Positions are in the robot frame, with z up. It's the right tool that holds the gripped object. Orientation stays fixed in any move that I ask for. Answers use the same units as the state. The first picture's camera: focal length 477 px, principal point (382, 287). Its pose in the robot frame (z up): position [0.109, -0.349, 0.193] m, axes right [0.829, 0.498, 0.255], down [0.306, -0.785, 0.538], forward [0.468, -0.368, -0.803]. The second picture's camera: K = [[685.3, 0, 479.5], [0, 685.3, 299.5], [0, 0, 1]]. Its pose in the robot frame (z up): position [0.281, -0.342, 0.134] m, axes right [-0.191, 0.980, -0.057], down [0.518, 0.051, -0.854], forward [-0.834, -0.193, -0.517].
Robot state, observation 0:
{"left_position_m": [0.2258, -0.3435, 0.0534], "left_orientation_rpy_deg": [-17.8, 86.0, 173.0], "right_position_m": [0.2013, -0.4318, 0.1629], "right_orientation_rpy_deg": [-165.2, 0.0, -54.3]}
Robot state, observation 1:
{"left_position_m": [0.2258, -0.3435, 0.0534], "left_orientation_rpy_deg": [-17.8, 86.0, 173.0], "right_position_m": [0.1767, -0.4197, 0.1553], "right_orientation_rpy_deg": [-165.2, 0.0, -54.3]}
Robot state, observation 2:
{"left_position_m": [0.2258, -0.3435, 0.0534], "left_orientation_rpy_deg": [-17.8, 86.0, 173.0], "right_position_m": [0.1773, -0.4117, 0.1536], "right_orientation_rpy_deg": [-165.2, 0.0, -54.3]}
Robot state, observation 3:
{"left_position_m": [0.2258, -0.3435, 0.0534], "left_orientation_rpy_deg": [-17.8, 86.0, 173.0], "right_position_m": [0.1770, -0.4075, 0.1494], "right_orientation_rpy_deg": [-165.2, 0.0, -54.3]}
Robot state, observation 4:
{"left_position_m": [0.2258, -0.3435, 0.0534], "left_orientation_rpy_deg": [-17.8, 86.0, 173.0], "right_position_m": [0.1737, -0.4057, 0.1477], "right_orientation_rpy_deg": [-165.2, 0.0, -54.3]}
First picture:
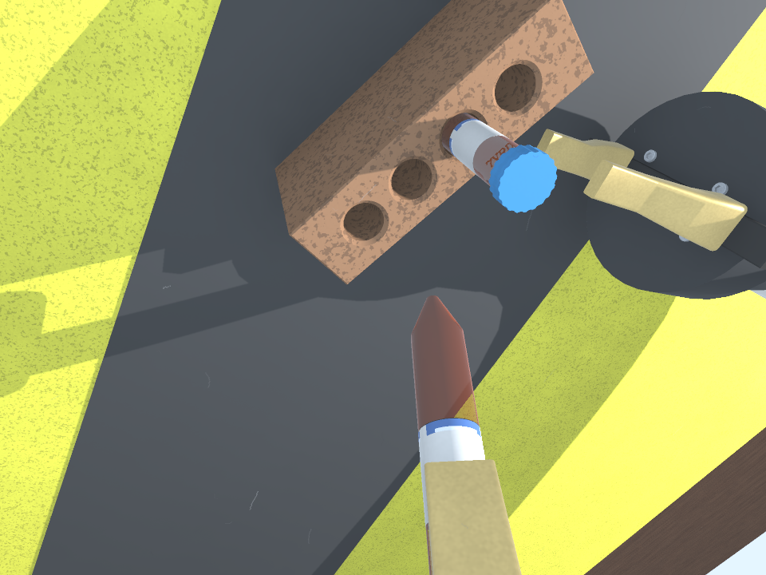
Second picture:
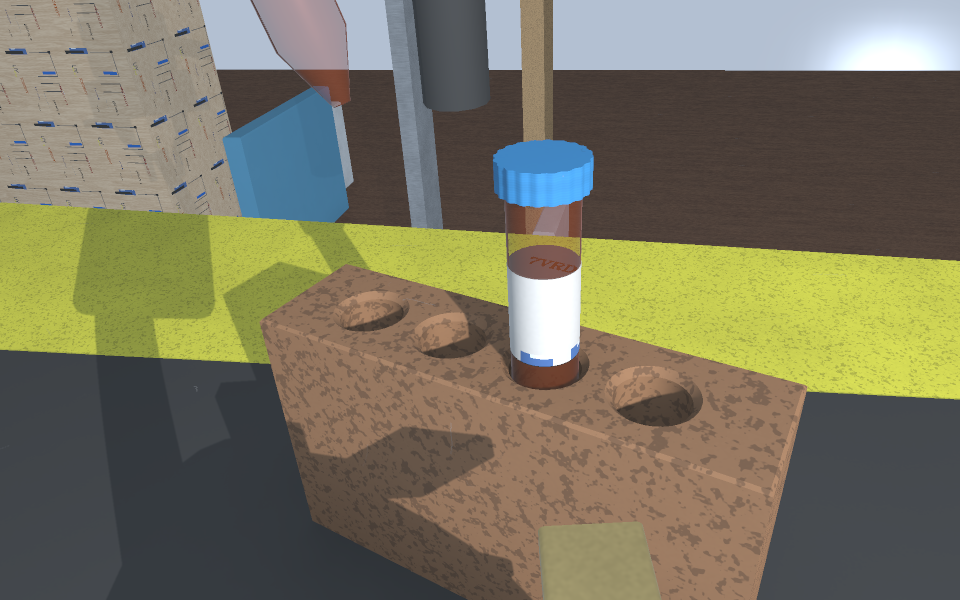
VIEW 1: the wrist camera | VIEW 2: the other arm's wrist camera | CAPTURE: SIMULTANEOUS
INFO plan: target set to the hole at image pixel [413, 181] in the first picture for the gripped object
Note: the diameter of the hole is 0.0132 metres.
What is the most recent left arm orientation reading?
[-17.8, 86.0, 173.0]

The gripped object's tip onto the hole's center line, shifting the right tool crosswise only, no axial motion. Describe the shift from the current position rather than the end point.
[0.0010, 0.0153, 0.0000]
